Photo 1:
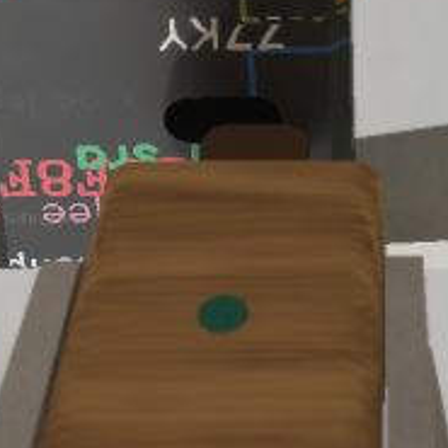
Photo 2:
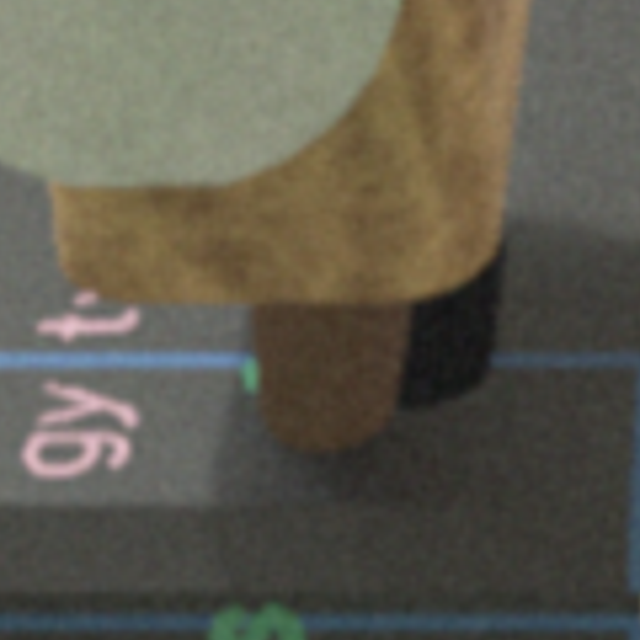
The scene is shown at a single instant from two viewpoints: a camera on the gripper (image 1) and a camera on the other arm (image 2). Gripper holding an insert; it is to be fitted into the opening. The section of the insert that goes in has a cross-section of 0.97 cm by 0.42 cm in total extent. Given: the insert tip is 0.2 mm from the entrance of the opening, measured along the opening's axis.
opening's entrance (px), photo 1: (222, 120)
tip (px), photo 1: (256, 142)
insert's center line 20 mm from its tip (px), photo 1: (236, 303)
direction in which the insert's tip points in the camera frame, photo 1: [0.00, -0.48, 0.88]
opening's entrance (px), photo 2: (423, 305)
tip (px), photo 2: (339, 356)
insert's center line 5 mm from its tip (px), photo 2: (329, 219)
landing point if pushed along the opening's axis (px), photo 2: (339, 362)
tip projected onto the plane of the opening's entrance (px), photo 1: (256, 141)
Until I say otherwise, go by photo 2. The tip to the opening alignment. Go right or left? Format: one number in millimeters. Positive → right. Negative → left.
3
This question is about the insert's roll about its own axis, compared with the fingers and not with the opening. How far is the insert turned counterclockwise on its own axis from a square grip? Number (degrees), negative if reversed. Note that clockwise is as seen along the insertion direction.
0
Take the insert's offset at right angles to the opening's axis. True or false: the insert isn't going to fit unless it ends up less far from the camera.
False
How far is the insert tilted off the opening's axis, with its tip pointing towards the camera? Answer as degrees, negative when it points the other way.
1
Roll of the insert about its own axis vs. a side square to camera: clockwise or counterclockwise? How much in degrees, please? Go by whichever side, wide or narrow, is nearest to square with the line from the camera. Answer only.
9 deg clockwise
